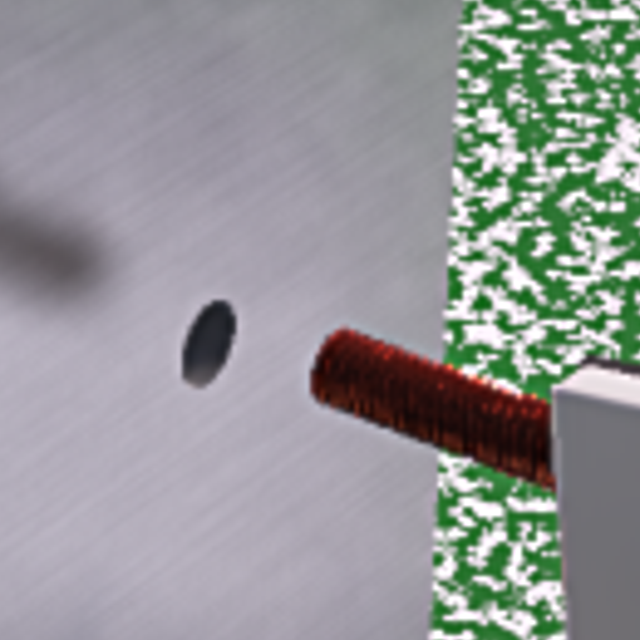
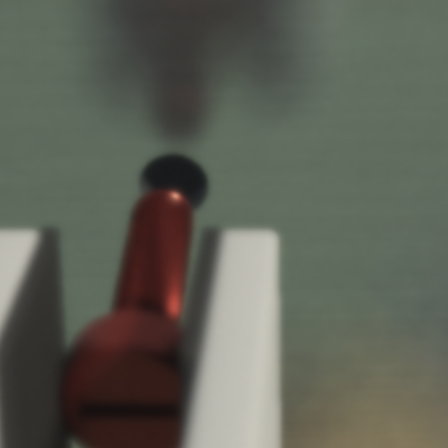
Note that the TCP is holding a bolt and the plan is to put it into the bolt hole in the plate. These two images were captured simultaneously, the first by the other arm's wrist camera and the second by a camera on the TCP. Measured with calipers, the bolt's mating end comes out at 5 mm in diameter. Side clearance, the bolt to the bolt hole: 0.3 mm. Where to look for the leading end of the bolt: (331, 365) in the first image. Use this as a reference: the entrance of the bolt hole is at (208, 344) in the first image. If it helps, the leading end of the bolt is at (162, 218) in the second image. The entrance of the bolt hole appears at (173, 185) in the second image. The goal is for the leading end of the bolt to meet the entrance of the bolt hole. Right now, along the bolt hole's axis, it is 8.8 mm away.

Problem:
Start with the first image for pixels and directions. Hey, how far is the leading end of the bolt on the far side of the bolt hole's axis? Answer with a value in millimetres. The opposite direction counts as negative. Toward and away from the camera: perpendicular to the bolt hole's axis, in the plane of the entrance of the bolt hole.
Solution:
-1.0
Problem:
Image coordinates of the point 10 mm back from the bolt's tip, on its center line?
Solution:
(474, 418)
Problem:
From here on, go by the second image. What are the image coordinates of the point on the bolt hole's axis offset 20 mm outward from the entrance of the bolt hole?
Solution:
(152, 312)
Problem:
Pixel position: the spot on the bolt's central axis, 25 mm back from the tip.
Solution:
(131, 398)
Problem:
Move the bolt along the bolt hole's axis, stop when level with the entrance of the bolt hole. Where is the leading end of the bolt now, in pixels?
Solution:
(171, 166)
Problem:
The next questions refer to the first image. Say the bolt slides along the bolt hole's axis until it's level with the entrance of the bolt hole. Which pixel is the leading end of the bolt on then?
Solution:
(208, 319)
